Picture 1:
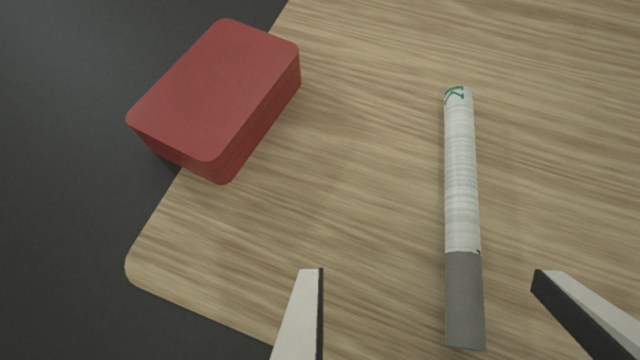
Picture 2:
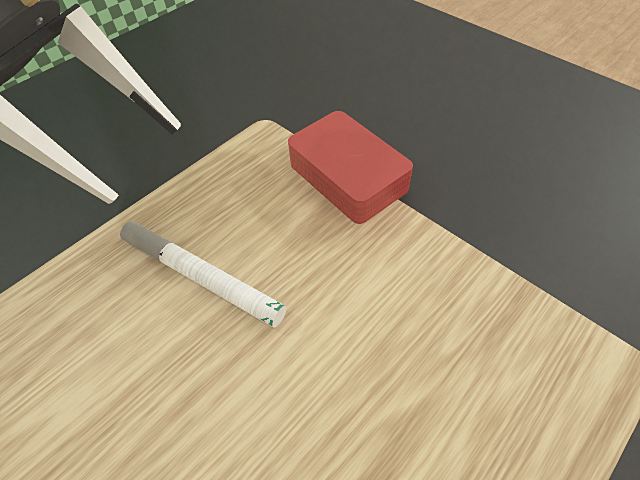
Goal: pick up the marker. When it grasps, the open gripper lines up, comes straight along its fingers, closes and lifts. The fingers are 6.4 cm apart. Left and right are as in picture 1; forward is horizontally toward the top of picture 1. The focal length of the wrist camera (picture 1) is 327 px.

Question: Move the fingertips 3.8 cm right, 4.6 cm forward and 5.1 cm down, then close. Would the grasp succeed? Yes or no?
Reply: Yes

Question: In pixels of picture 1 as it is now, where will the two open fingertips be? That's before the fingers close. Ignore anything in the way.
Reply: [398, 202] and [524, 202]

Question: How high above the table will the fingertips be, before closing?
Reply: 1.0 cm

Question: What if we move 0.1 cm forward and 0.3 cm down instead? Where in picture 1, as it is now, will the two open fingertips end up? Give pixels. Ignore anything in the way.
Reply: [323, 275] and [525, 276]

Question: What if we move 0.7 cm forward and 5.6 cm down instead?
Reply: [324, 282] and [460, 283]

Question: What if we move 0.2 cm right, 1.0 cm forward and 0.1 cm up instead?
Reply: [330, 246] and [531, 247]

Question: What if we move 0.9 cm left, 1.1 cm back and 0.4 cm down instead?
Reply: [293, 318] and [502, 319]

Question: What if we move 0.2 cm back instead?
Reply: [323, 286] and [533, 287]

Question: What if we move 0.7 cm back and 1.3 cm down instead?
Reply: [323, 306] and [515, 308]

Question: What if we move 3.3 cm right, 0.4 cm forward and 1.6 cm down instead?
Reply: [415, 275] and [596, 276]
